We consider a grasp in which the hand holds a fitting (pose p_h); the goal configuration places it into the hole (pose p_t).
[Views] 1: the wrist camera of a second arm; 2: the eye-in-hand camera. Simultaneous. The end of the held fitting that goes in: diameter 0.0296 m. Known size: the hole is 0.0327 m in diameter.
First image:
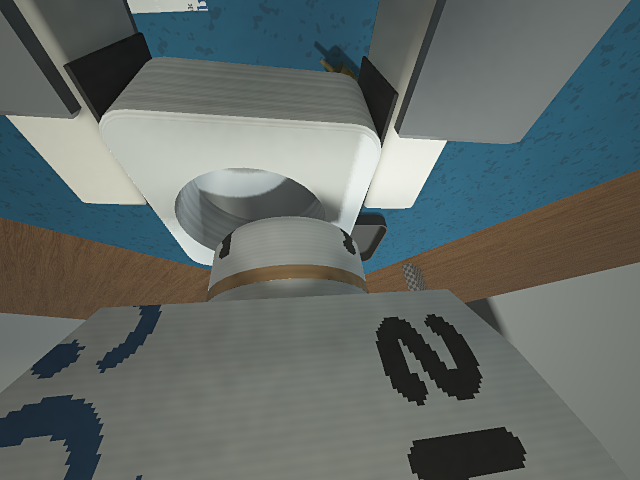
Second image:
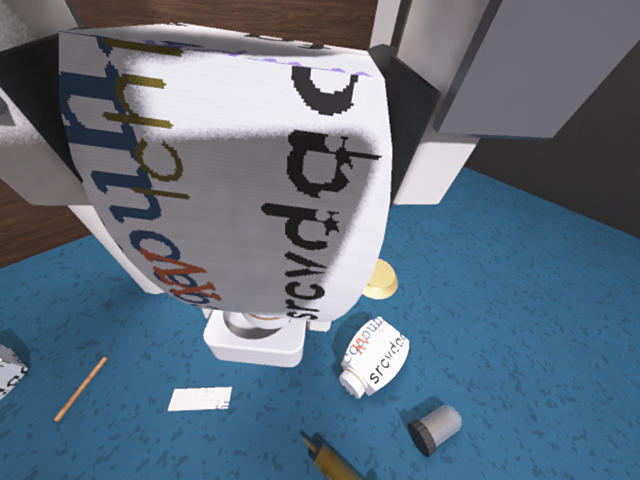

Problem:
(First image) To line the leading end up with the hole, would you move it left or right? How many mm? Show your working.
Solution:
Leading end at (289, 257), hole at (256, 225)
Gap along the axis ≈ 8.4 mm
Pushed straight in, it lands at (289, 226)
Its miss has a component of 33.5 px right
Scale that way ≈ 4.37 px/mm
Offset = 33.5 / 4.37 = 7.7 mm
Answer: 7.7 mm left
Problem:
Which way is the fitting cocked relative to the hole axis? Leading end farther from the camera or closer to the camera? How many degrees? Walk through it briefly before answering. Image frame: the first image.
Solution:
If it were straight, the fitting would be seen about 61° from end-on
It's seen about 61° from end-on
Its back end leans 61 - 61 = 0°
Answer: 0°
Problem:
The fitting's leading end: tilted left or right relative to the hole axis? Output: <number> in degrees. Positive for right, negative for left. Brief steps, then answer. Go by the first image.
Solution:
Leading end at (289, 257)
30 mm back along its center line: (294, 437)
If it were straight, that would be at (290, 437)
The difference has a component of 4.1 px right
At about 6.93 px/mm, that's 4.1 / 6.93 = 0.6 mm
Its back end leans asin(0.6 / 30) = 1° that way, so its leading end points left
Answer: -1
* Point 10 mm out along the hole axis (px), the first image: (252, 264)
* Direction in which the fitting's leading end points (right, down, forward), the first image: [-0.09, -0.84, 0.53]
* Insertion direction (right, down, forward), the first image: [-0.08, -0.84, 0.54]
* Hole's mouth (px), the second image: (258, 305)
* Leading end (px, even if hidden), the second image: (273, 298)
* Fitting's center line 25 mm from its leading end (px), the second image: (271, 263)
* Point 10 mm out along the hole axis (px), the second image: (256, 294)
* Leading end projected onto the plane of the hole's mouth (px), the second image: (274, 307)
